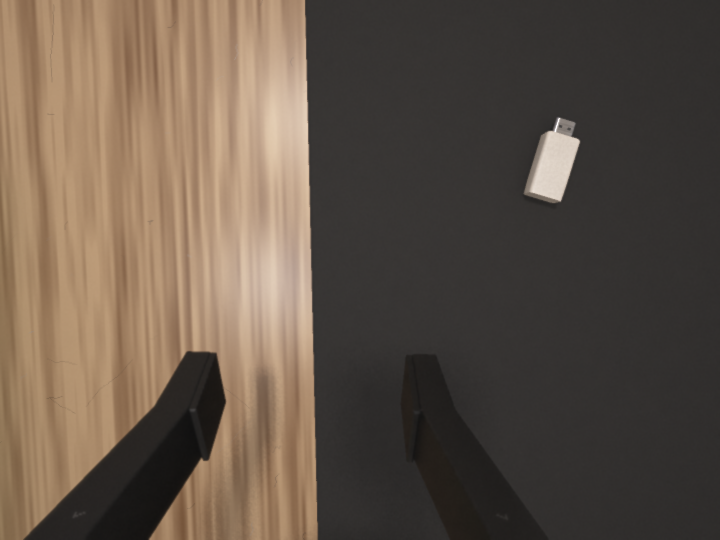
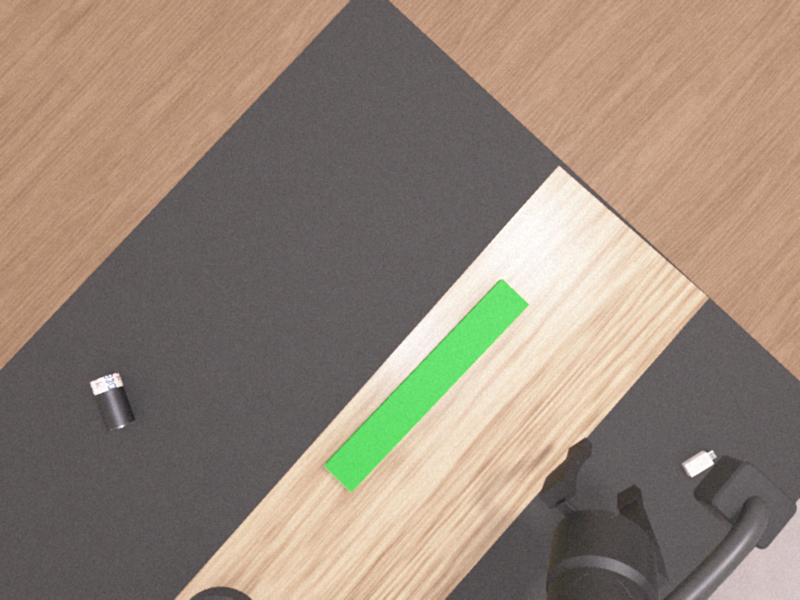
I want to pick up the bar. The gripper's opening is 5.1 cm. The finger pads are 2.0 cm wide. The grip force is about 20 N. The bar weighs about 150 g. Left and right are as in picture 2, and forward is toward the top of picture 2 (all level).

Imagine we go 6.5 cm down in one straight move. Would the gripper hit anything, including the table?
Yes.
